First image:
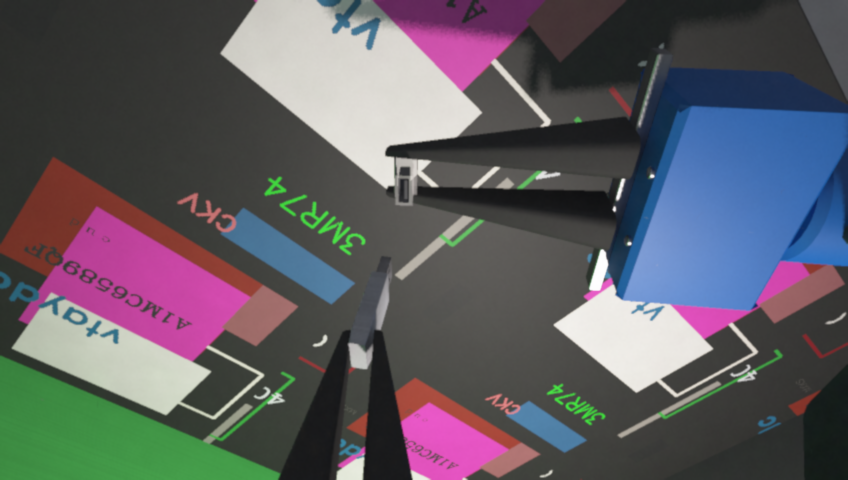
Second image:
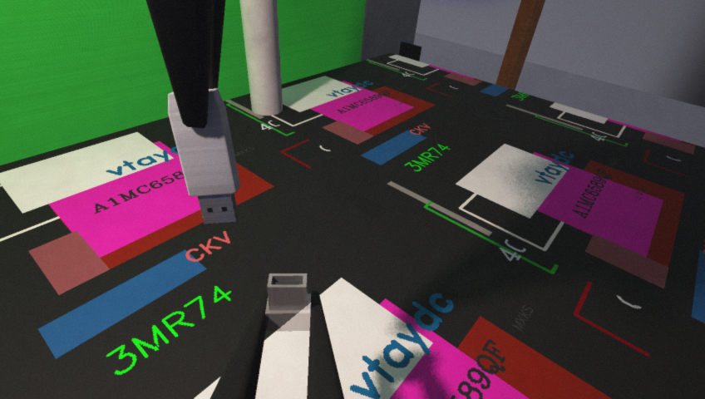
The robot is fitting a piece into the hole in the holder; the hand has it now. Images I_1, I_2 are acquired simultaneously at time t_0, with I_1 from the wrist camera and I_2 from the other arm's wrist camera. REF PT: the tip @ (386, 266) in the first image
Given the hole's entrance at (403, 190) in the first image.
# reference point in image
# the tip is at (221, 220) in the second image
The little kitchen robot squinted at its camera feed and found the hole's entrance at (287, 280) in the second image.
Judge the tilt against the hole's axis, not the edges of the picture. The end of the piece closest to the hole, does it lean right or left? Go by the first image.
It leans right.

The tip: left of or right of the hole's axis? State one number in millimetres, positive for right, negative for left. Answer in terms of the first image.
-2.6

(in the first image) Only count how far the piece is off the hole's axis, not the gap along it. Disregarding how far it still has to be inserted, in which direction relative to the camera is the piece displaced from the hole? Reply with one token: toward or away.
away

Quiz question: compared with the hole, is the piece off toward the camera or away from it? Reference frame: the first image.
Away from it

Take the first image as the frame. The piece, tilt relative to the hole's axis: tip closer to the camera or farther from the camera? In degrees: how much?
closer, 6°
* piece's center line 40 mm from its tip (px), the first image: (363, 339)
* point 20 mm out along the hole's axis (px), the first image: (400, 214)
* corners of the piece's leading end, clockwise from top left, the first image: (381, 255), (391, 256), (392, 276), (382, 275)
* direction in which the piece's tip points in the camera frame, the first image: [0.17, -0.64, 0.75]
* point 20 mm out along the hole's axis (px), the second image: (285, 240)
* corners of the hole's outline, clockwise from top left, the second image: (272, 275), (303, 275), (302, 284), (271, 284)
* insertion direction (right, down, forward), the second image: [-0.04, 0.85, 0.52]
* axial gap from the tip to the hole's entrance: 24.9 mm
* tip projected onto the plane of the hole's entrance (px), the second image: (229, 270)
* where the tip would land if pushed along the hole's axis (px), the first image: (391, 233)
